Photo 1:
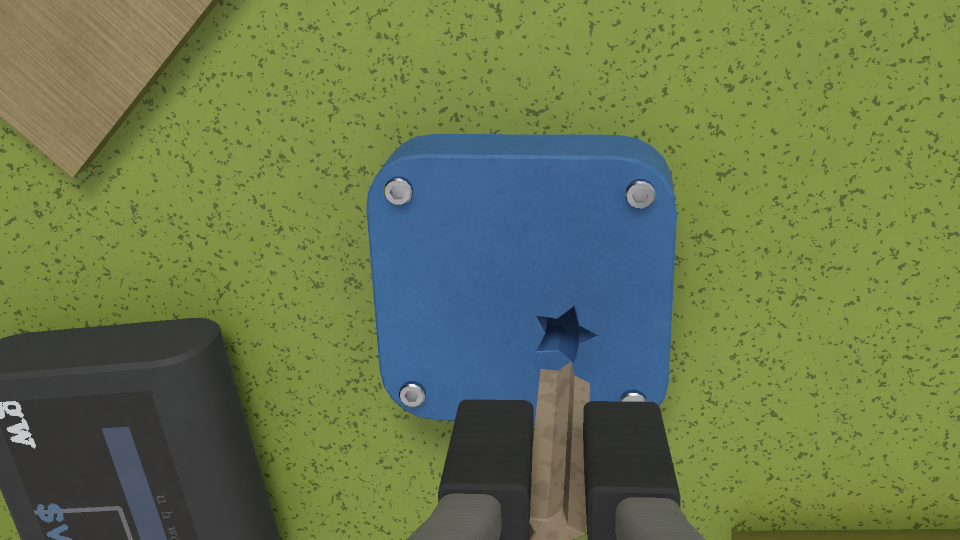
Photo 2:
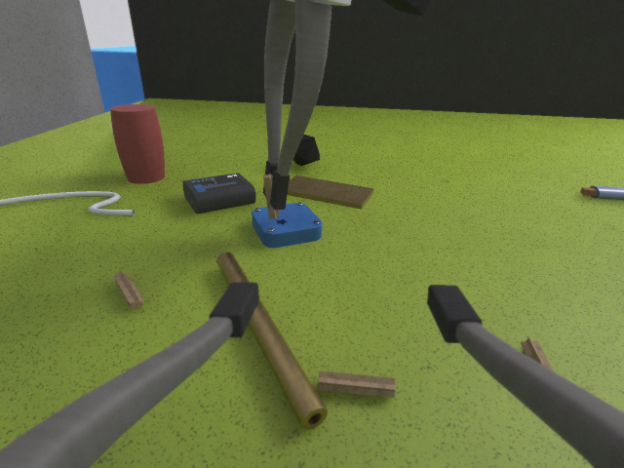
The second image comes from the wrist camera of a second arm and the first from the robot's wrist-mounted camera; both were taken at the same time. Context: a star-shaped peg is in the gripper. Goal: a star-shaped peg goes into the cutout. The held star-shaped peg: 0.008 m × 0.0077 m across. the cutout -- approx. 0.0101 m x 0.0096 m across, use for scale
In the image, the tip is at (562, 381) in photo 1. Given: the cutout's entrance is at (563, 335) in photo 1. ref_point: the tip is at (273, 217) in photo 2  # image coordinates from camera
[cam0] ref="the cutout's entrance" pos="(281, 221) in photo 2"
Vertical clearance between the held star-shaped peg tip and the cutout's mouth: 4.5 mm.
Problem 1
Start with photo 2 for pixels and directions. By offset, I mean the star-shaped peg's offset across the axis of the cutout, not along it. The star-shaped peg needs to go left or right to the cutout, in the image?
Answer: Right
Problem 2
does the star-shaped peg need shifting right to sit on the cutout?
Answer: yes
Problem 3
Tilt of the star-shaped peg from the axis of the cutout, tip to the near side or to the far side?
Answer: far side
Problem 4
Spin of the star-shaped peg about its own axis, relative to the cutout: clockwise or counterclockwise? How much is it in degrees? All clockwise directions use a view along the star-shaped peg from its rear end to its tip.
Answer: 0°
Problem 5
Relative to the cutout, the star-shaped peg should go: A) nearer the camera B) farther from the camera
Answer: B
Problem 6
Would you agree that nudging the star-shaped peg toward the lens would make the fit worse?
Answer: Yes
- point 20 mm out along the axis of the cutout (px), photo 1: (555, 400)
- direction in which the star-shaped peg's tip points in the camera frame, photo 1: [0.11, -0.49, 0.86]
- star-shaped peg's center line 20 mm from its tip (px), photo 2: (270, 193)
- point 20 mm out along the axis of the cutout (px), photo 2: (281, 197)
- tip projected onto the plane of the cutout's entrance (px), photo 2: (273, 223)
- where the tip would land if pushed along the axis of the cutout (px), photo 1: (564, 367)
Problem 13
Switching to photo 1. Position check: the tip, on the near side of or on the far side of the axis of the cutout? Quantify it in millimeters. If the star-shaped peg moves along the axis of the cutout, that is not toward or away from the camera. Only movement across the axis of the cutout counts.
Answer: 6 mm to the far side
